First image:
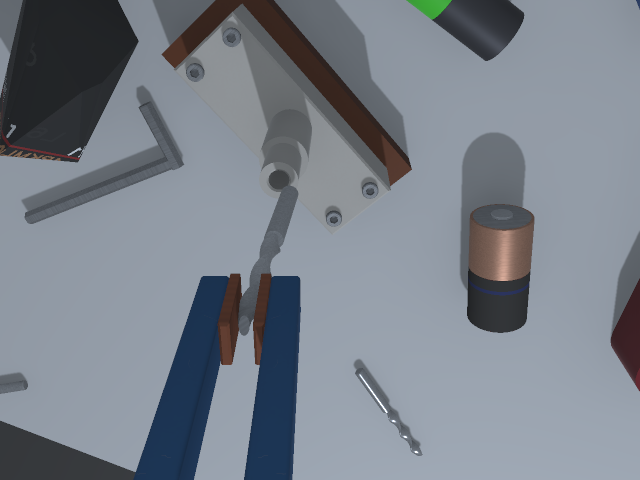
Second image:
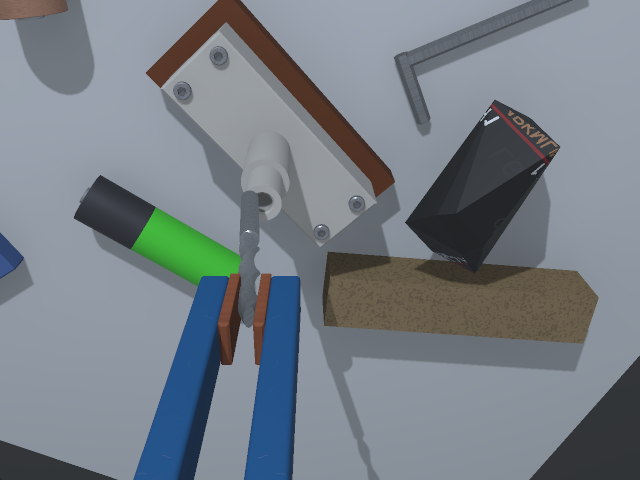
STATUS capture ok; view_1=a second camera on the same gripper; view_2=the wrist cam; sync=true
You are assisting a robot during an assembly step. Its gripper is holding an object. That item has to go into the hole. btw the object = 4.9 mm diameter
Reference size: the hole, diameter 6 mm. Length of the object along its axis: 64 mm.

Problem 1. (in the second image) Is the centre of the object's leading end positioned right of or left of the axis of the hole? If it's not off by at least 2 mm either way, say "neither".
left

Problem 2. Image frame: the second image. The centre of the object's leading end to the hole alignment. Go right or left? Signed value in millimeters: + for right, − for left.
3.8

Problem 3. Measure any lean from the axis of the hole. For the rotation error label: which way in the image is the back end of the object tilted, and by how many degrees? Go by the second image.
Right, 4°

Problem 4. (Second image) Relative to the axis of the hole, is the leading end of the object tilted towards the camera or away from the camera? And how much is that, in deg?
away, 2°

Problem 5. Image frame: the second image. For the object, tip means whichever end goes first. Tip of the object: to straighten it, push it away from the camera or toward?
Toward

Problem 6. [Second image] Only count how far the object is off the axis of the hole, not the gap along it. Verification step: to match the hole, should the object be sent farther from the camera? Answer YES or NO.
YES

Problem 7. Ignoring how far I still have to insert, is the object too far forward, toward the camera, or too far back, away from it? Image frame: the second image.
It's too far forward.
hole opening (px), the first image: (278, 180)
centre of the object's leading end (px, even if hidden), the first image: (290, 192)
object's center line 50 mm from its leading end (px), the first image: (257, 286)
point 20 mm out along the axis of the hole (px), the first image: (271, 209)
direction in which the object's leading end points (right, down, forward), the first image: [0.10, -0.47, 0.88]
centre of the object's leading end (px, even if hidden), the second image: (249, 198)
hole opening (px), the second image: (262, 203)
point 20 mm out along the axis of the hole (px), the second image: (258, 232)
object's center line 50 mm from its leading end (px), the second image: (249, 281)
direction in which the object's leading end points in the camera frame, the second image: [-0.10, -0.42, 0.90]
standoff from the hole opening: 2.4 mm
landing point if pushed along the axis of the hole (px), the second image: (250, 194)
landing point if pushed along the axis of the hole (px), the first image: (290, 189)
